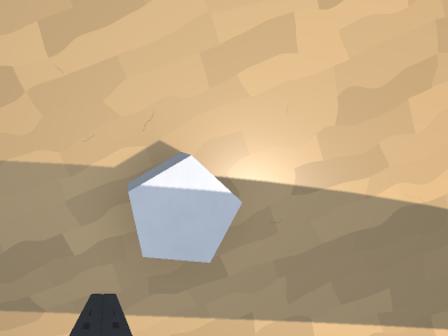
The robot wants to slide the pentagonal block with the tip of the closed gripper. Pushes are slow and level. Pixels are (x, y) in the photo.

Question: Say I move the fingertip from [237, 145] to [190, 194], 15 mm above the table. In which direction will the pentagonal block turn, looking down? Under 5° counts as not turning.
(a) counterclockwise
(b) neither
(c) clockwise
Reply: b
